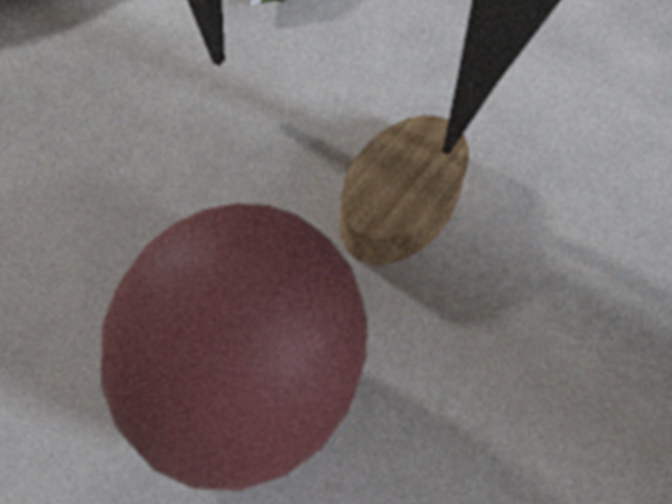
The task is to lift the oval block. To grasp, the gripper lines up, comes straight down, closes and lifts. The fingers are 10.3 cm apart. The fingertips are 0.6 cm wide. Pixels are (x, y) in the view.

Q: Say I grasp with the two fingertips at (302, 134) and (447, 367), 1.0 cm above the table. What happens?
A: It slips out as the fingers close.
